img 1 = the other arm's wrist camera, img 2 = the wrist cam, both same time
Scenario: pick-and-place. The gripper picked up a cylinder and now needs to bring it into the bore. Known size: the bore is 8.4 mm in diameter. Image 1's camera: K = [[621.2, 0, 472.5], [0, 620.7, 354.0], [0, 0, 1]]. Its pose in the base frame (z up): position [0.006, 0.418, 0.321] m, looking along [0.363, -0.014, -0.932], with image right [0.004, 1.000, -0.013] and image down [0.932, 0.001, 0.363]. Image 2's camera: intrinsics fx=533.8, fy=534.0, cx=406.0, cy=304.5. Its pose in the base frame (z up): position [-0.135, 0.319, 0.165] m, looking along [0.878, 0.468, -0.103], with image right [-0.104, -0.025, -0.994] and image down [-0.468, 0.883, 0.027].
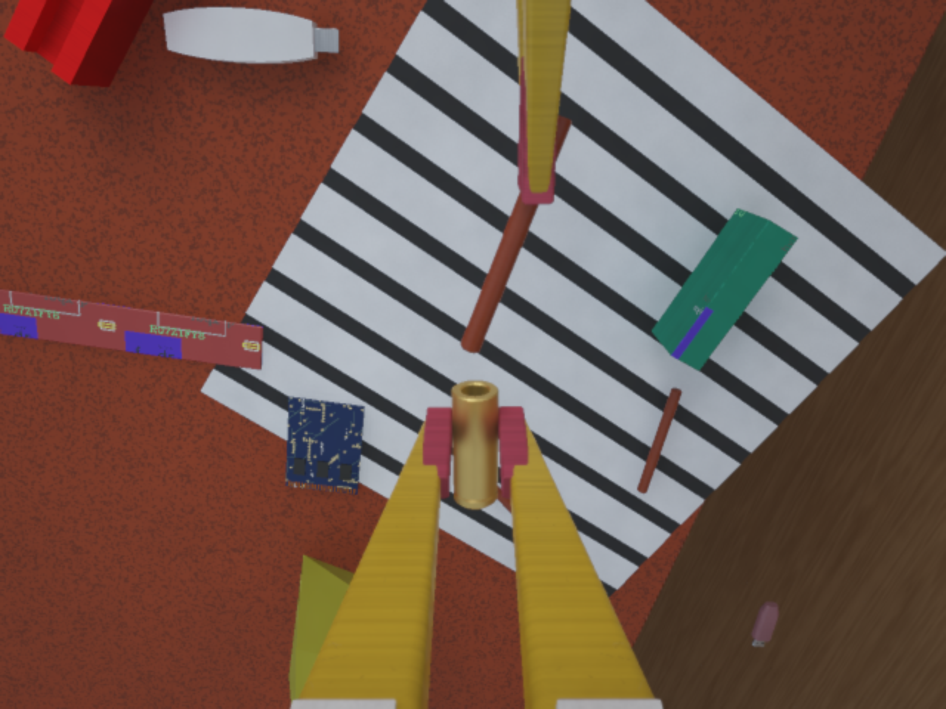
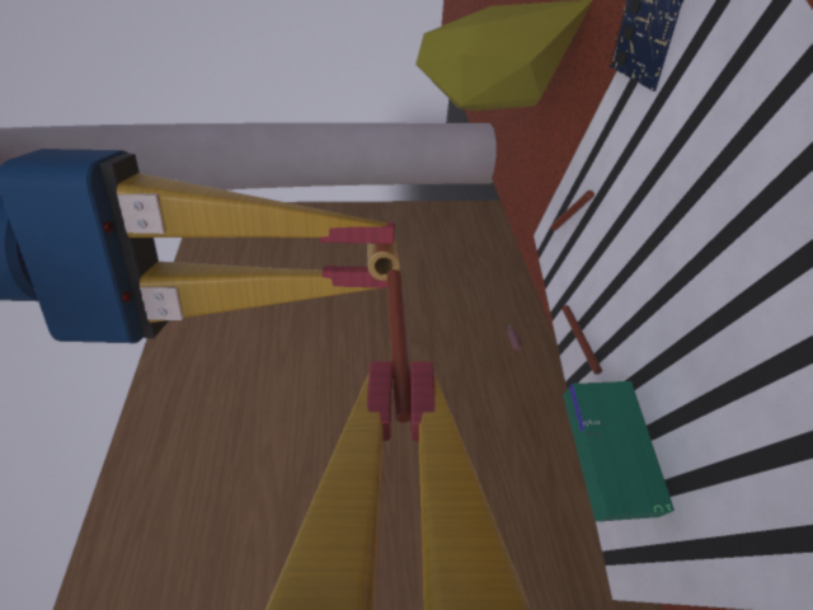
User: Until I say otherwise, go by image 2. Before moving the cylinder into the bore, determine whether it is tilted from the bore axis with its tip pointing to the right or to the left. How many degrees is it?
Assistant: right, 3 degrees
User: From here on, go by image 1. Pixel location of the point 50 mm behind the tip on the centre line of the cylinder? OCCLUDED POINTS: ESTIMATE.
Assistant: (532, 189)
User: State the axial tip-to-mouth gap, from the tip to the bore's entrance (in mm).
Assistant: 11.6 mm
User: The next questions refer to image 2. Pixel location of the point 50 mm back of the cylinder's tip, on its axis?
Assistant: (400, 371)
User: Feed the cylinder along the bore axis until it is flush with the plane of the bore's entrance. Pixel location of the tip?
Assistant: (392, 262)
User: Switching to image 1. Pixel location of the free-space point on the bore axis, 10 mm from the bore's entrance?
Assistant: (475, 358)
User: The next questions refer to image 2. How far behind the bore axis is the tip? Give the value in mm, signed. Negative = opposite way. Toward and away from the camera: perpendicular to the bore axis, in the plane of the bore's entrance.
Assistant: -1.3
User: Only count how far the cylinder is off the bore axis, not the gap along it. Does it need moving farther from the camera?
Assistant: Yes.
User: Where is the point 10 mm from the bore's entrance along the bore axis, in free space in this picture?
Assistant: (385, 276)
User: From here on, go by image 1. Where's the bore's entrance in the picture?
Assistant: (475, 389)
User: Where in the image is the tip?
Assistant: (469, 349)
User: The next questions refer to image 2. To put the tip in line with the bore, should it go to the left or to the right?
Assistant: left
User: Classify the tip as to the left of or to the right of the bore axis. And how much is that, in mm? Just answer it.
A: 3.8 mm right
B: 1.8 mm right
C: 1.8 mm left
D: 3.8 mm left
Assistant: A
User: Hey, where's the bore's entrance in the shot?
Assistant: (383, 266)
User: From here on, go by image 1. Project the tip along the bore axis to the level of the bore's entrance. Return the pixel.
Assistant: (469, 384)
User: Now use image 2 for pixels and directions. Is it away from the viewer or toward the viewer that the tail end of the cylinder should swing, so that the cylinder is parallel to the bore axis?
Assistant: toward
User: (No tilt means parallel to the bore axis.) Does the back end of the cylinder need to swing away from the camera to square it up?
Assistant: No
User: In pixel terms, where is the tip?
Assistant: (393, 273)
